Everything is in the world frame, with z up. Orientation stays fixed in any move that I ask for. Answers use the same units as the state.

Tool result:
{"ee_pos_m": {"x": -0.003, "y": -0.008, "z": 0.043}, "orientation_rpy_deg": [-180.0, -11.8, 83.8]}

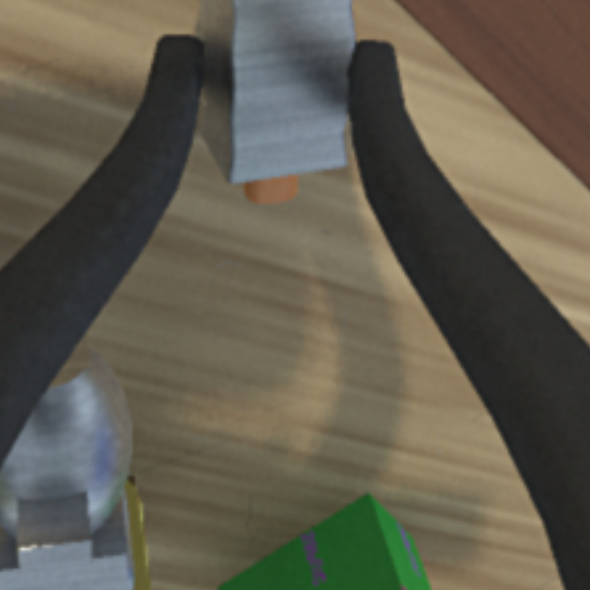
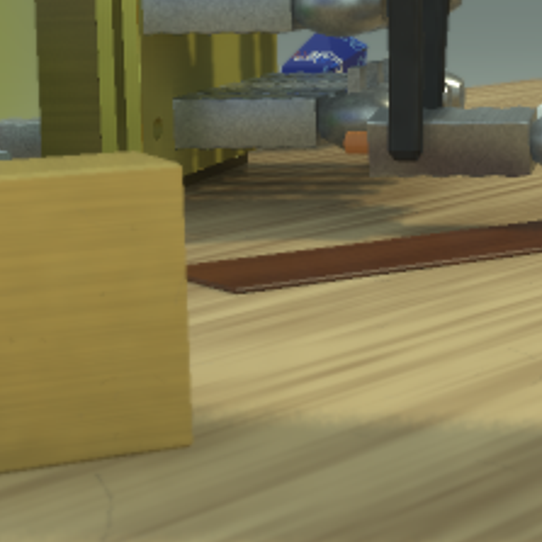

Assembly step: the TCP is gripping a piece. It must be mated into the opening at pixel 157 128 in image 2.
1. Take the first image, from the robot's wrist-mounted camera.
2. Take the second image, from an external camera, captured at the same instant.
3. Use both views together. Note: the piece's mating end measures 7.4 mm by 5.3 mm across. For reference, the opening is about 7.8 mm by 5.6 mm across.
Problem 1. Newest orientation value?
[-180.0, -11.8, 83.8]
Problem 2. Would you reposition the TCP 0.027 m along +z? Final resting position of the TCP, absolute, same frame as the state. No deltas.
{"x": -0.003, "y": -0.008, "z": 0.070}
